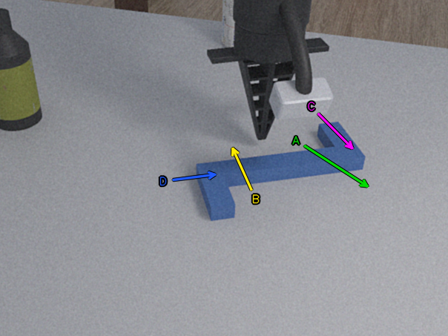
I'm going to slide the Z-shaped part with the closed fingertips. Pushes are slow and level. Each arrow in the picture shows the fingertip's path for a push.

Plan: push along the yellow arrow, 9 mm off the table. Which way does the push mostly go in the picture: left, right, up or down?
up

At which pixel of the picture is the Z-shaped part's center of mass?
(280, 166)

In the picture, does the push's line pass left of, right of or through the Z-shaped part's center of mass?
Left of it

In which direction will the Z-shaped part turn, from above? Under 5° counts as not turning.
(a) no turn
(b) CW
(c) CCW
b
